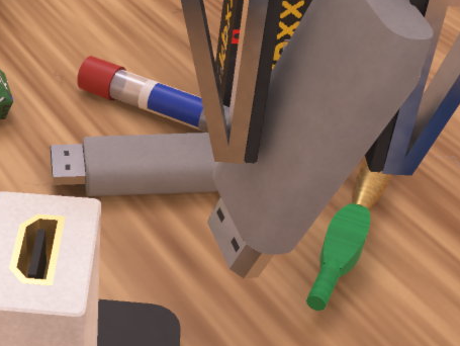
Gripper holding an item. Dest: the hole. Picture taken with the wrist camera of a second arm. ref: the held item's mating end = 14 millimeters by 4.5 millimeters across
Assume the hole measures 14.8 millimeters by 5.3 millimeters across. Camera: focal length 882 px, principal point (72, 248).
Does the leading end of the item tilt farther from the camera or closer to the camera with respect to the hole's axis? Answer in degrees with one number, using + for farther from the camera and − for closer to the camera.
5
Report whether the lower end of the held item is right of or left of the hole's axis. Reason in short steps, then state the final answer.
Leading end at (228, 245), hole at (36, 247)
Gap along the axis ≈ 1.9 mm
Pushed straight in, it lands at (227, 253)
Its miss has a component of 190.7 px right
Scale that way ≈ 5.99 px/mm
Offset = 190.7 / 5.99 = 31.8 mm
Answer: Right
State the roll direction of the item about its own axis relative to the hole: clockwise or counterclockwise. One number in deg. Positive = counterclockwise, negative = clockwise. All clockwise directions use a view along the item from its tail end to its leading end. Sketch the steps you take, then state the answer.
Across its leading end, its midline runs from (213, 212) to (245, 279)
Matched to the hole, that would run from (229, 215) to (228, 277)
So it's rolled about 25° counterclockwise
Answer: 25
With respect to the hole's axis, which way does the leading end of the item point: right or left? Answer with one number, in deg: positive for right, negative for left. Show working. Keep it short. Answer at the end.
Leading end at (228, 245)
30 mm back along its center line: (316, 112)
If it were straight, that would be at (254, 90)
The difference has a component of 61.6 px right
At about 7.18 px/mm, that's 61.6 / 7.18 = 8.6 mm
Its tail end leans asin(8.6 / 30) = 17° that way, so its leading end points left
Answer: -17
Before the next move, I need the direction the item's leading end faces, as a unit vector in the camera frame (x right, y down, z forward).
[-0.28, 0.62, 0.74]
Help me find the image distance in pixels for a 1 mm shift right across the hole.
5.9
